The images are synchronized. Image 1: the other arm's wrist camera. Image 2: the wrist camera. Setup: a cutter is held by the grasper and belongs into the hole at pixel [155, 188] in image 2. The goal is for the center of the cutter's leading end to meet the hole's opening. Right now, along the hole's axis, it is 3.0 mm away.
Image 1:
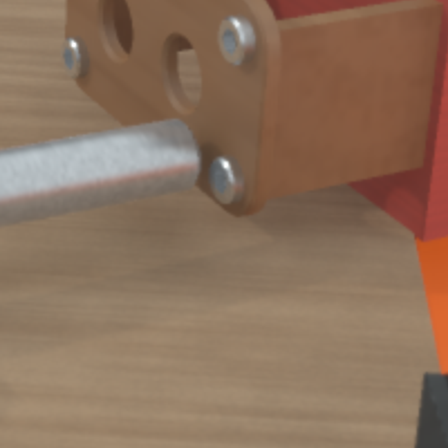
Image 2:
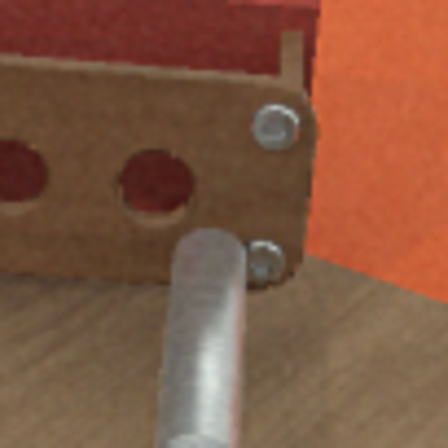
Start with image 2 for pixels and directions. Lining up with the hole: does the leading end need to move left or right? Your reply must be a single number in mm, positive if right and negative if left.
-8.0
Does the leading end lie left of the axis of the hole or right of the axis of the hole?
right
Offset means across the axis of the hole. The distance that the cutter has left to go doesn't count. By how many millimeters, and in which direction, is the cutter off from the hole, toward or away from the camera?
7.5 mm away from the camera
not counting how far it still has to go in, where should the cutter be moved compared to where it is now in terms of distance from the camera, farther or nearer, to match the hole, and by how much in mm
nearer, 7.5 mm
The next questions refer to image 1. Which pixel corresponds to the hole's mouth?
[180, 73]
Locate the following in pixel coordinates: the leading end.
[186, 153]
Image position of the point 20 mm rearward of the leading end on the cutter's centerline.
[47, 179]
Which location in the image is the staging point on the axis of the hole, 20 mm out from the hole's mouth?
[43, 96]
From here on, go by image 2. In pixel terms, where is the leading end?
[210, 257]
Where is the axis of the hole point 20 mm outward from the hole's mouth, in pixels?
[144, 261]
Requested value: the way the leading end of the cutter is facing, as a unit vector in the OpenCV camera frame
[0.06, -0.50, 0.87]
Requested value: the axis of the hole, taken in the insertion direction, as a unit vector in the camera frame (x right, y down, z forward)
[0.06, -0.50, 0.86]
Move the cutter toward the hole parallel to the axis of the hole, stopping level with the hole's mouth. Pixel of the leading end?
[211, 246]
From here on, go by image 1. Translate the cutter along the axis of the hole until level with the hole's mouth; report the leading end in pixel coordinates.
[206, 149]
